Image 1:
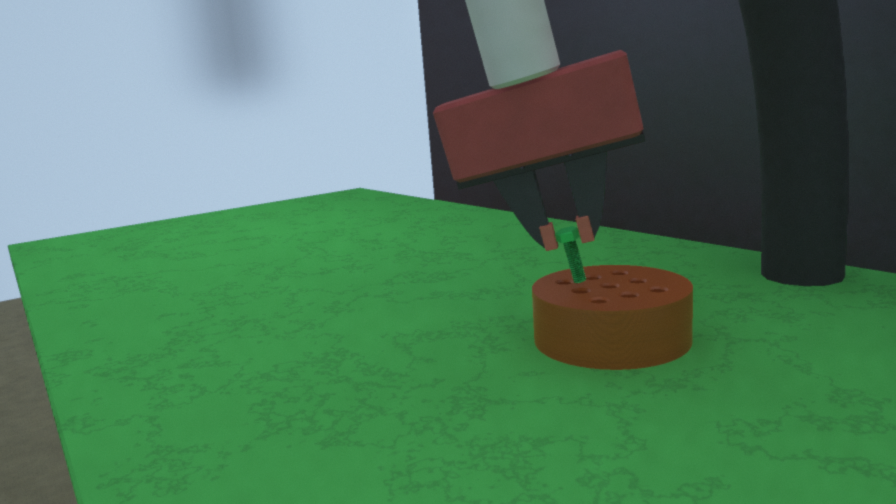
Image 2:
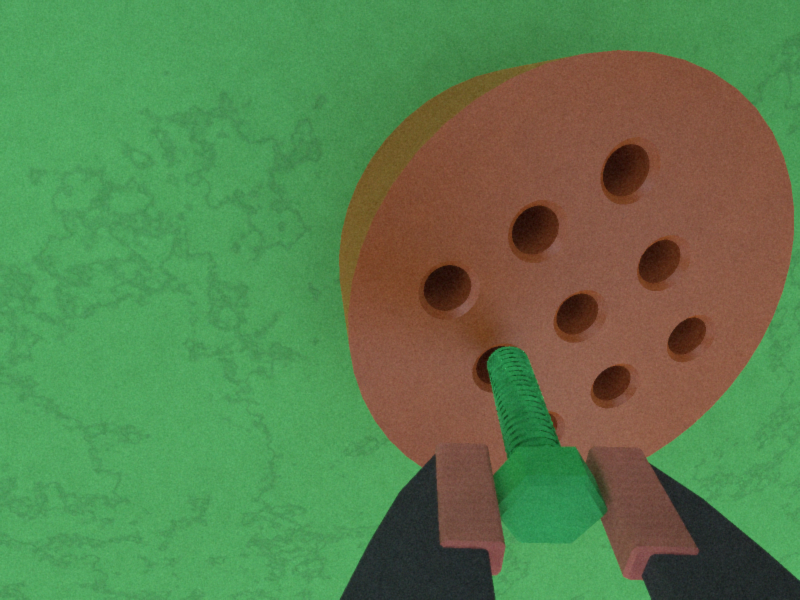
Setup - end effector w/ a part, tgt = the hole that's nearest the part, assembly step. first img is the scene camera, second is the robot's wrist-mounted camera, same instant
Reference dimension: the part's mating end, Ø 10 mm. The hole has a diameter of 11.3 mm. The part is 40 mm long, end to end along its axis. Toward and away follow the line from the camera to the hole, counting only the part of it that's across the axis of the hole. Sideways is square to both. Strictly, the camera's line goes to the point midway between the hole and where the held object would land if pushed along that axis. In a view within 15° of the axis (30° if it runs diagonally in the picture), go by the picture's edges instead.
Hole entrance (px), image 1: (580, 290)
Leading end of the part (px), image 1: (579, 280)
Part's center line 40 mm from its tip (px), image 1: (566, 230)
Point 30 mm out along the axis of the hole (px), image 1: (579, 250)
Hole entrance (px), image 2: (499, 368)
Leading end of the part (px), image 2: (507, 362)
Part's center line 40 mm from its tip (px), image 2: (551, 513)
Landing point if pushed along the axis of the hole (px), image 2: (498, 350)
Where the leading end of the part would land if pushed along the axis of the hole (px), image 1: (580, 288)
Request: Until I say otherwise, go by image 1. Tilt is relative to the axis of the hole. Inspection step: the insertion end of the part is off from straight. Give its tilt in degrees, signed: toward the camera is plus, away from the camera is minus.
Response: -4°
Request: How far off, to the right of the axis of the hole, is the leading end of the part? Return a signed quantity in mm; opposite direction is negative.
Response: 0
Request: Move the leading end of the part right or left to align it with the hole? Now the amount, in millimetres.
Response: 0 mm
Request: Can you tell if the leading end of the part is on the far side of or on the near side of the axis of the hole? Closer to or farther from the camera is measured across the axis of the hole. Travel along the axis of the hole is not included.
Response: Far side
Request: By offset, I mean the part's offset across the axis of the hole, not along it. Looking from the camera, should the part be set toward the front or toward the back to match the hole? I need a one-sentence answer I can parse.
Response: It should be set toward the front.
